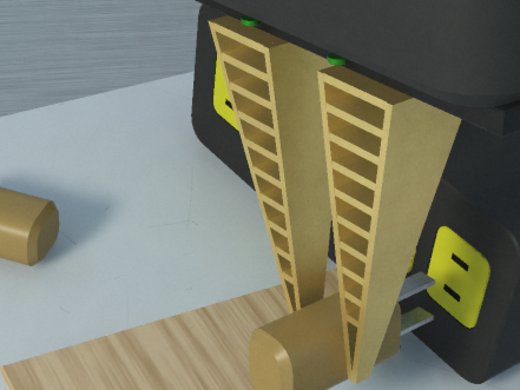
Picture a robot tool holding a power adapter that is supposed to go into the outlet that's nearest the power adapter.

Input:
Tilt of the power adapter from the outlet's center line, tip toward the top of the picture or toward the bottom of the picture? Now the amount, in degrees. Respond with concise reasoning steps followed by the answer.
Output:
Tip at (428, 295)
50 mm back along its center line: (298, 356)
If it were straight, that would be at (298, 356)
The difference has a component of 0.0 px toward the bottom of the picture
At about 3.59 px/mm, that's 0.0 / 3.59 = 0.0 mm
Its back end leans asin(0.0 / 50) = 0° that way
=> 0 deg
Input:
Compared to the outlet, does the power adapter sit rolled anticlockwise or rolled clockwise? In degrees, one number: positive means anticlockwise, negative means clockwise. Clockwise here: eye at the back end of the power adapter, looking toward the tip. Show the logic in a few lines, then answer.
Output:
Across its tip, its midline runs from (427, 314) to (429, 275)
Matched to the outlet, that would run from (423, 312) to (432, 277)
So it's rolled about 12° anticlockwise
=> 12
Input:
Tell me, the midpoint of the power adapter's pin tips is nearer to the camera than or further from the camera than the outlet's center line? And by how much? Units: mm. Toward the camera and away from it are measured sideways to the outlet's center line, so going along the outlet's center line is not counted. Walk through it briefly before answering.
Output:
Tip at (428, 295), outlet at (455, 277)
Gap along the axis ≈ 14.9 mm
Pushed straight in, it lands at (463, 278)
Its miss has a component of 6.2 px nearer to the camera
Scale that way ≈ 2.02 px/mm
Offset = 6.2 / 2.02 = 3.1 mm
=> Nearer, 3.1 mm
